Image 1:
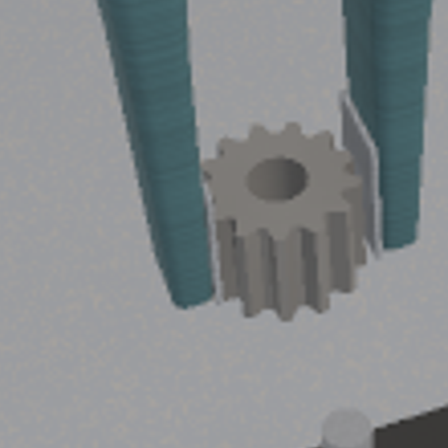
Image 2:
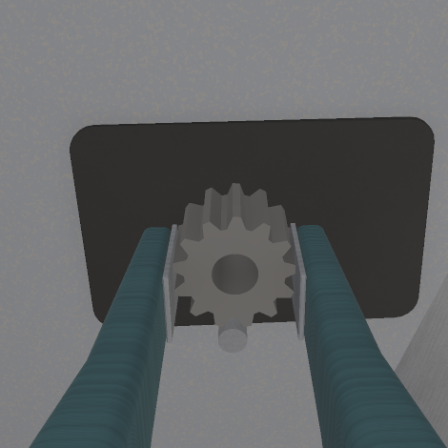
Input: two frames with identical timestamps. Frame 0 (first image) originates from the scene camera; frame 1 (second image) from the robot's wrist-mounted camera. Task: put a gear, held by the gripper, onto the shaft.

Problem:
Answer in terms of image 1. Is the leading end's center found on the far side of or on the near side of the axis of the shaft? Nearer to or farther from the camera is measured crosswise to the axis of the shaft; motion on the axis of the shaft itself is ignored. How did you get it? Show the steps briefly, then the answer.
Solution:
Image 1: leading end at (284,259), shaft at (346,428)
Image 2: leading end at (234,235), shaft at (232,340)
Let g be the gap along the axis, d the offset away from image 1's camera, and s the offset to the right in image 1
s ≈ -7.5 mm
In image 1 it looks 25.8 mm out along the axis: 0.64 g + 0.77 d + 0.01 s = 25.8
In image 2 it looks -23.2 mm out along the axis: 0.58 g - 0.79 d + 0.21 s = -23.2
Solving: g = 4.0 mm, d = 30.3 mm
Answer: Far side
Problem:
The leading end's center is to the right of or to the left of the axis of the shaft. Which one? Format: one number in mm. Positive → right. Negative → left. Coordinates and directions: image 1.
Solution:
-7.5
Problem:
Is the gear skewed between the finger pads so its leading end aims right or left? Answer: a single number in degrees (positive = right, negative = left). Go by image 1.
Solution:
0
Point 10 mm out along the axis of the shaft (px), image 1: (343,382)
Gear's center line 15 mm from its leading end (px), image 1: (278,190)
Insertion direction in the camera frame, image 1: [0.05, 0.81, 0.59]
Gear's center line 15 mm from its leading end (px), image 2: (234,268)
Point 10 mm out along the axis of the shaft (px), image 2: (232,366)
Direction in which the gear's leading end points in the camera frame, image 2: [-0.05, -0.42, 0.90]
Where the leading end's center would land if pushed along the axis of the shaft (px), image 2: (234,228)
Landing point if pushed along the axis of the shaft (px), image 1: (285,277)
